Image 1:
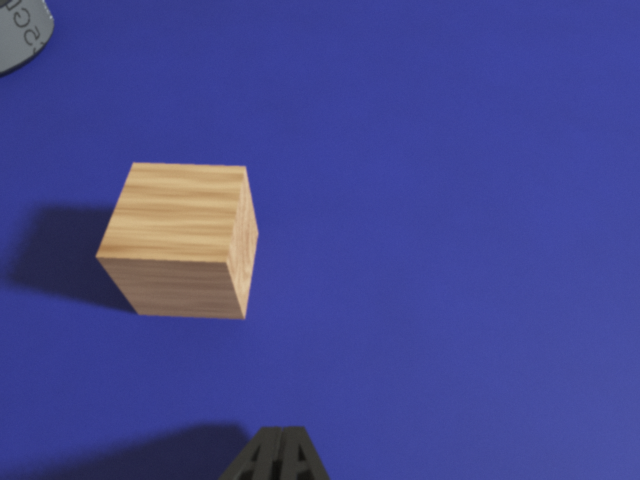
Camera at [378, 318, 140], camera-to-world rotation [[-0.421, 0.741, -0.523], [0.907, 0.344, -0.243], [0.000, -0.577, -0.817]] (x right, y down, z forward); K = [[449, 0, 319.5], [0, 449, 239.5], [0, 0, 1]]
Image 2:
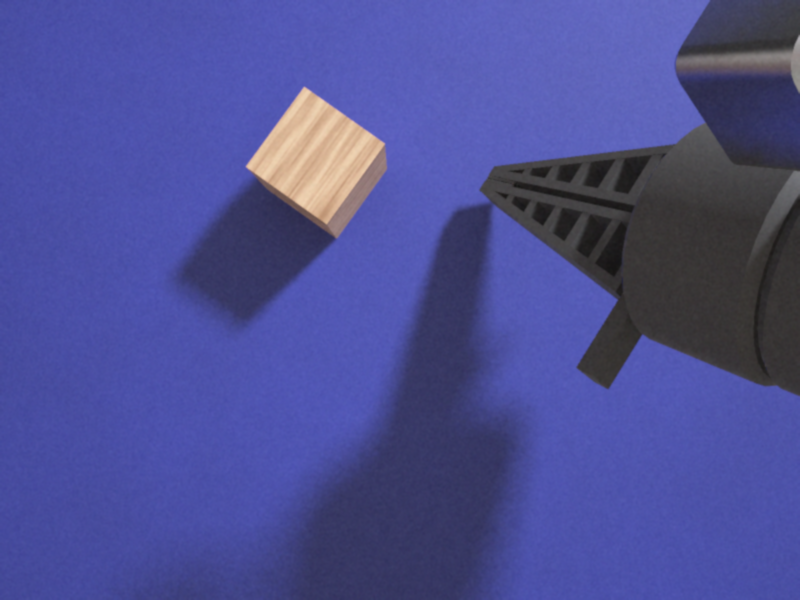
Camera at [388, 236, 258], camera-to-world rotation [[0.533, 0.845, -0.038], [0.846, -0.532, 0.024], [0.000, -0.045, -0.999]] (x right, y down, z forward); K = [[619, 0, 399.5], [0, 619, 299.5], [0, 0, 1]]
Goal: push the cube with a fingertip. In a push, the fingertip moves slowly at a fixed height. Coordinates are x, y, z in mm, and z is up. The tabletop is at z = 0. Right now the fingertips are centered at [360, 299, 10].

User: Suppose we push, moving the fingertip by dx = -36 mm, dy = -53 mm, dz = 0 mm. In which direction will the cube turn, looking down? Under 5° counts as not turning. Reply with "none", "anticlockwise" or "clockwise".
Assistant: none
